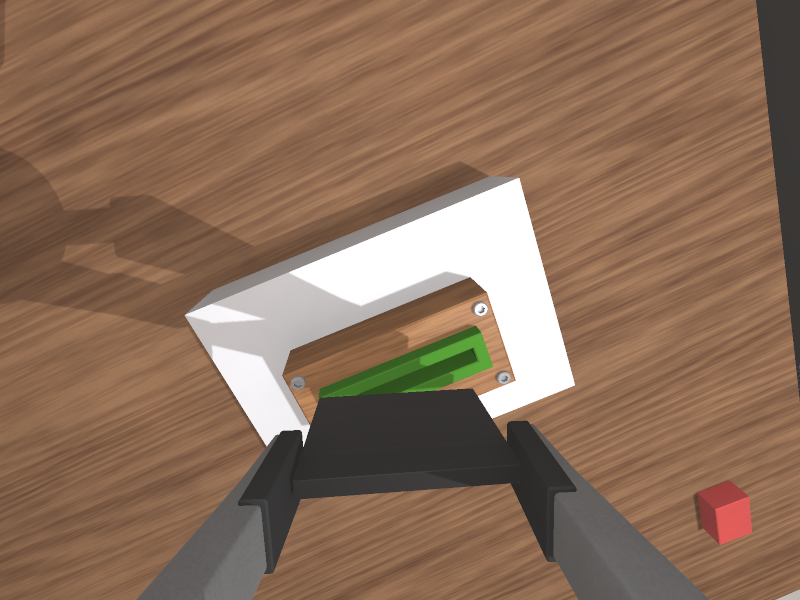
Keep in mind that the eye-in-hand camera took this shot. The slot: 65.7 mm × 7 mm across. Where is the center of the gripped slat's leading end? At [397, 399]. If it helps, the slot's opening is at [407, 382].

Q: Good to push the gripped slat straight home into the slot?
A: No. Swing the gripped slat's tail end 9° further from the camera, pivoting on its leading end. Twist it 20° anticlockwise, as seen from its tail end. Shift the gripped slat 5.7 mm to the right and 0.8 mm nearer to the camera. Then guide it straight in.
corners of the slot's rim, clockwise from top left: [335, 404], [473, 348], [478, 361], [342, 416]
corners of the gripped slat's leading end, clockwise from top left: [319, 397], [472, 388], [472, 400], [320, 410]
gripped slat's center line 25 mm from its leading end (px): [401, 427]
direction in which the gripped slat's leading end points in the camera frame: [-0.06, -0.16, 0.98]
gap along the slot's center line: 9.7 mm
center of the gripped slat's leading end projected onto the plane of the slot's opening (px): [394, 387]
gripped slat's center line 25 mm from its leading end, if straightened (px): [404, 436]
